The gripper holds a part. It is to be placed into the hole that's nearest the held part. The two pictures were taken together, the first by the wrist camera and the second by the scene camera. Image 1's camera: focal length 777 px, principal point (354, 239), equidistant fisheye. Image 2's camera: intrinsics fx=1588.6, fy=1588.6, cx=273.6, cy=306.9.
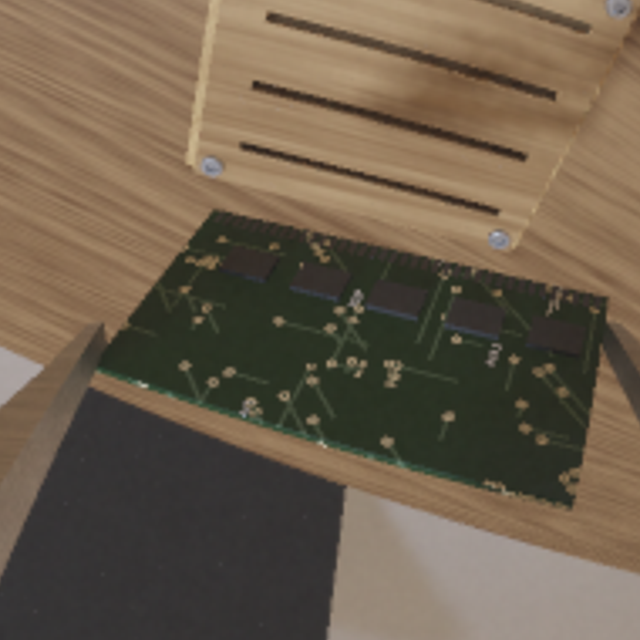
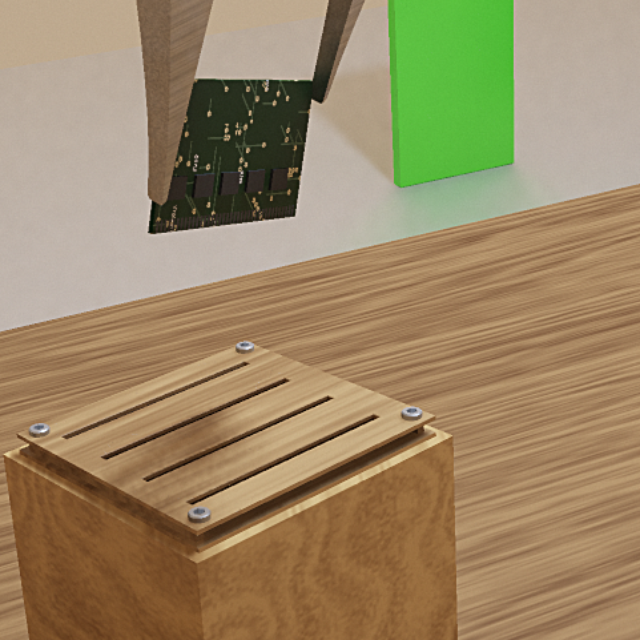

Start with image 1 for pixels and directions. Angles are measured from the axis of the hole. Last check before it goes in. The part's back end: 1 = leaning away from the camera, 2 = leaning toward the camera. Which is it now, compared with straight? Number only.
2

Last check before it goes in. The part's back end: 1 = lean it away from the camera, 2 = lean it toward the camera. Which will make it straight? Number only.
1

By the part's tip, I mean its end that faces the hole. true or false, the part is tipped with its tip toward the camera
false

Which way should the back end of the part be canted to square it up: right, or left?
It should be canted right.

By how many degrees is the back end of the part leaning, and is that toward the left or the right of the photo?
13.9°, toward the left.

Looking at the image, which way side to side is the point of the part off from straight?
Right

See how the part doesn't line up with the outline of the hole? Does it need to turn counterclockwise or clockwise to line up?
clockwise

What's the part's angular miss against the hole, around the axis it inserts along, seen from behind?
15.2 degrees counterclockwise
